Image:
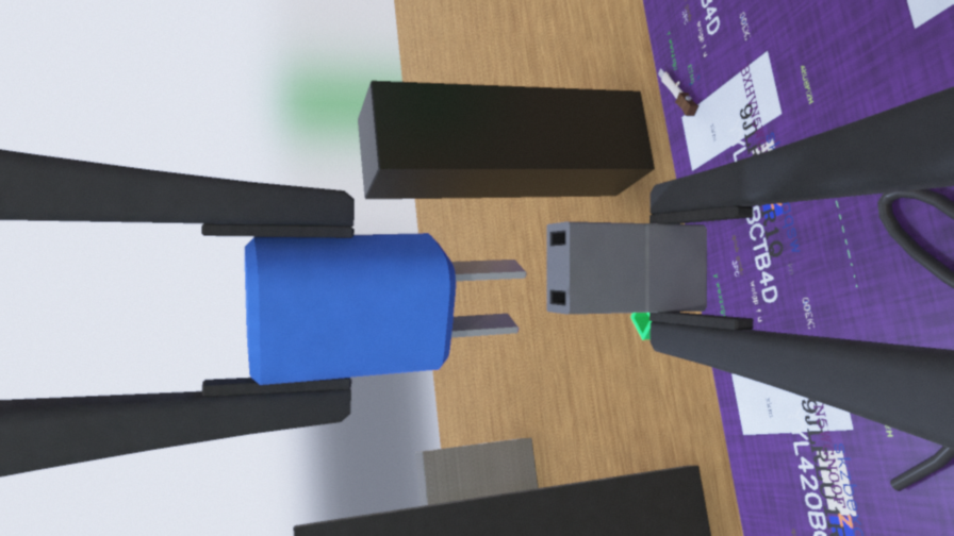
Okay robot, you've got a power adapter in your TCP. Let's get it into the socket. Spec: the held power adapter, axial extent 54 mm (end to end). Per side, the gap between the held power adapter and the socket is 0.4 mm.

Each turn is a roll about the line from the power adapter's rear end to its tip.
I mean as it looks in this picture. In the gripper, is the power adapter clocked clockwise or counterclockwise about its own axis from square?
clockwise
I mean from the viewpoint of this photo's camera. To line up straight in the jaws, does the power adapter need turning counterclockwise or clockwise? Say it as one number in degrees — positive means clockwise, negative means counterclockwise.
-18
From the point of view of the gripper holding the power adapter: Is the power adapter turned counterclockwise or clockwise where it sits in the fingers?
clockwise
